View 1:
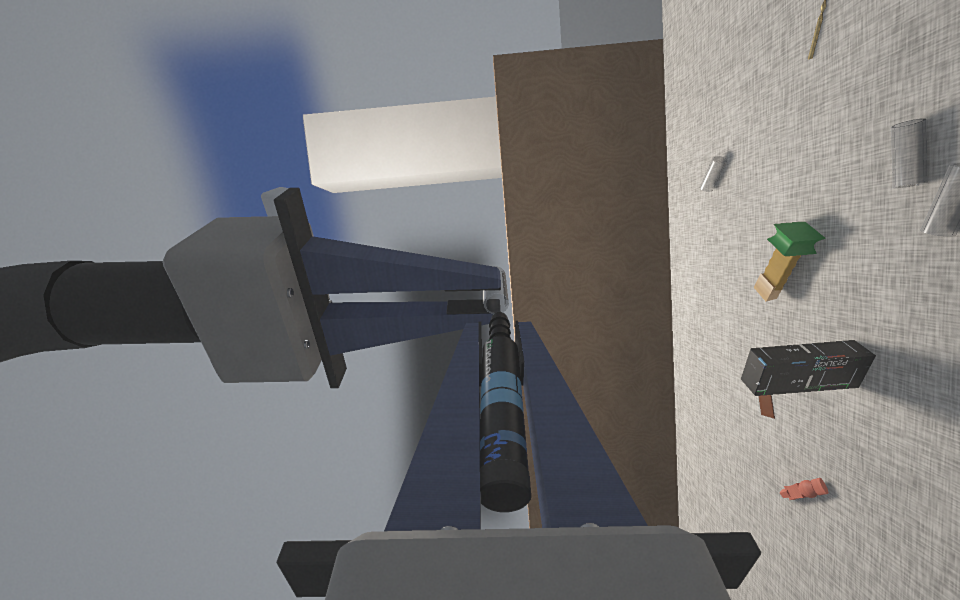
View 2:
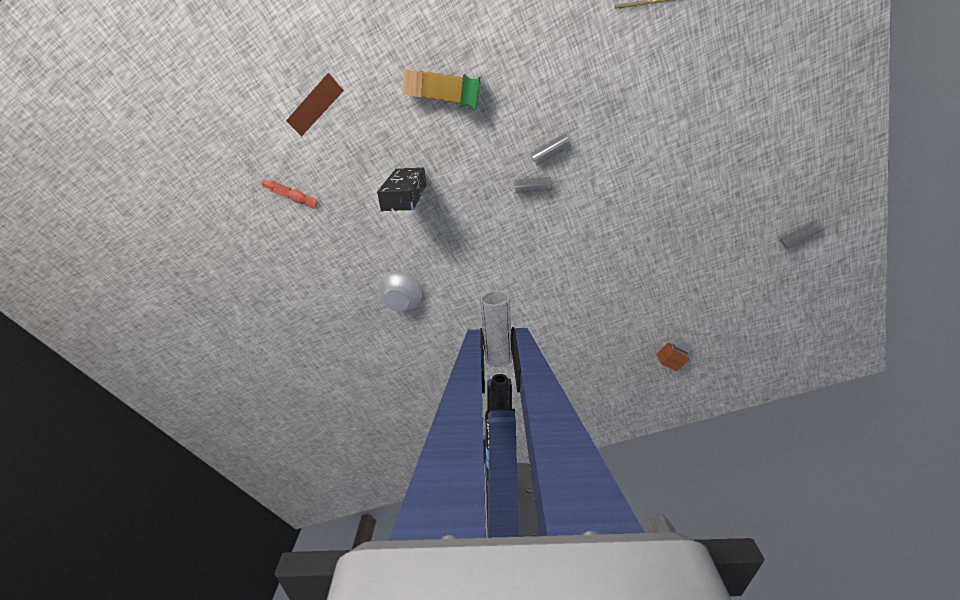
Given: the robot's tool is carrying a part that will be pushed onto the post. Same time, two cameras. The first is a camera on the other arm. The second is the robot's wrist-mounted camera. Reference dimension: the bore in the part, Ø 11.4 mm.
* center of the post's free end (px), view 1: (499, 318)
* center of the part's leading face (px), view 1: (496, 304)
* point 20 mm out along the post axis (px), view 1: (498, 298)
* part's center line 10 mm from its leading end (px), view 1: (495, 295)
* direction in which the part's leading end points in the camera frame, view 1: [-0.01, 0.49, -0.87]
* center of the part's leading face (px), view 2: (498, 358)
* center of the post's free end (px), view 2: (499, 379)
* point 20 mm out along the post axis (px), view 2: (499, 348)
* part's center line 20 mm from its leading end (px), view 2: (496, 326)
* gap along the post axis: 14.9 mm
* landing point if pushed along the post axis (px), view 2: (499, 381)
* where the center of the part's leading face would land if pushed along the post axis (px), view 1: (496, 319)
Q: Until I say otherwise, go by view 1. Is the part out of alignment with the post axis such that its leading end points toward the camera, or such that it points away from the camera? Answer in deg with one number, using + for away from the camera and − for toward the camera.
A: -3
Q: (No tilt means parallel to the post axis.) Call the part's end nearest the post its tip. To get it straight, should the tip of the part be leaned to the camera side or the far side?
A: Lean it 3° to the far side.
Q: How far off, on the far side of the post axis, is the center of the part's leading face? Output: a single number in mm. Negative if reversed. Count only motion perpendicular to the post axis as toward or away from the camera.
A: 0.5
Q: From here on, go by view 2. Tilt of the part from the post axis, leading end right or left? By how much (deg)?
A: 3 degrees right
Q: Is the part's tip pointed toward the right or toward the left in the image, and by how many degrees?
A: Toward the right, 3°
